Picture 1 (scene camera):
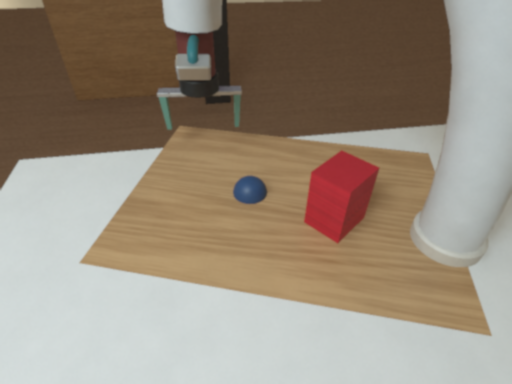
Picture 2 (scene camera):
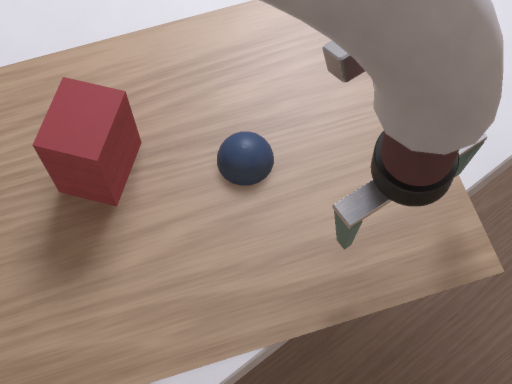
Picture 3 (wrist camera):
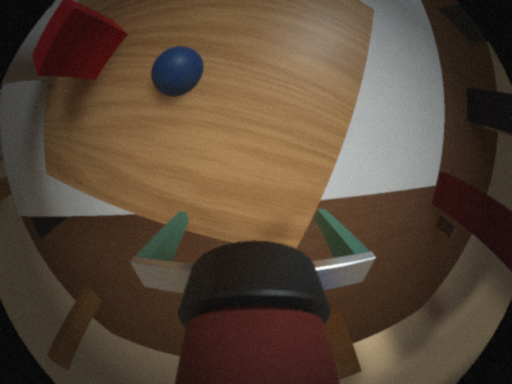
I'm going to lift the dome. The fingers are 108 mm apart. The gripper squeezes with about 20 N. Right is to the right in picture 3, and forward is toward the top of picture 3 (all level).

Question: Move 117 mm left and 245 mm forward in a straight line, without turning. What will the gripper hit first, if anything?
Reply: The plastic block
